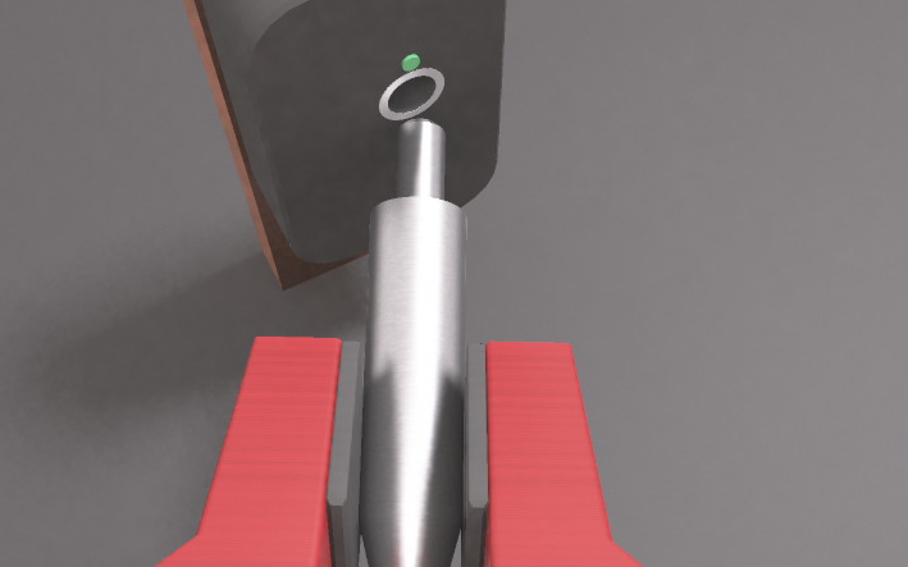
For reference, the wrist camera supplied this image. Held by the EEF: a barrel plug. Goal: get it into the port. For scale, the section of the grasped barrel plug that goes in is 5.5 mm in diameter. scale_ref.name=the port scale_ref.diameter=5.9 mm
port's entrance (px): [411, 94]
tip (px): [420, 127]
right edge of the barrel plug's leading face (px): [437, 125]
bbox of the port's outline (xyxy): [387, 75, 435, 113]
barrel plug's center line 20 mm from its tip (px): [416, 295]
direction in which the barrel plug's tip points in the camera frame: [0.00, -0.96, 0.30]
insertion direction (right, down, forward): [-0.46, -0.82, 0.33]
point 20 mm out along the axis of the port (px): [497, 238]
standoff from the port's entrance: 2 mm
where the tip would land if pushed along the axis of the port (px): [413, 113]
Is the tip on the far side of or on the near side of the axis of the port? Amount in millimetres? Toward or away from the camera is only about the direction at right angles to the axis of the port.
3 mm to the far side
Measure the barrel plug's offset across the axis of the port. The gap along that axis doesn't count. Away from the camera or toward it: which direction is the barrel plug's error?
Away from the camera.
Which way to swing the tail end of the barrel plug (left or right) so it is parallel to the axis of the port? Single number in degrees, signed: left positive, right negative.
-28
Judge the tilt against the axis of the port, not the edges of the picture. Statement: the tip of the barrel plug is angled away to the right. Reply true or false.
true
